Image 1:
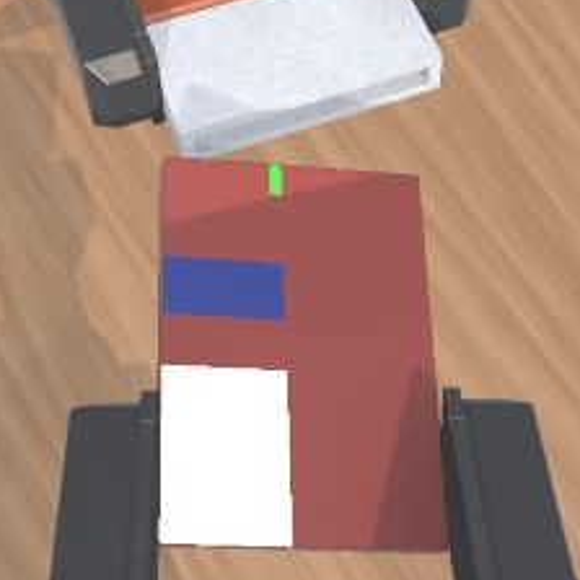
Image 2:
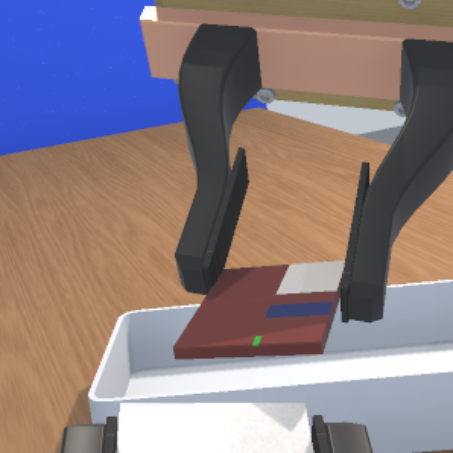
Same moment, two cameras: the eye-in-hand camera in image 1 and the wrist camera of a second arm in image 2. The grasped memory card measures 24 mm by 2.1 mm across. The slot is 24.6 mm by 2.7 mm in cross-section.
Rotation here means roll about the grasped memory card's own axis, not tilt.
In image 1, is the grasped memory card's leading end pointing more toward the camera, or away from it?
Away

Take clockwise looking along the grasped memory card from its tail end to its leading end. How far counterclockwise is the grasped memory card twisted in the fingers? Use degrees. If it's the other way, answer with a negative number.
-14

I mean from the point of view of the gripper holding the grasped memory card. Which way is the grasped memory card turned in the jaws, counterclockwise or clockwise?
Clockwise

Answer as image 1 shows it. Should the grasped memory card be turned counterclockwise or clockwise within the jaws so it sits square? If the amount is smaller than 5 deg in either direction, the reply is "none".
Counterclockwise
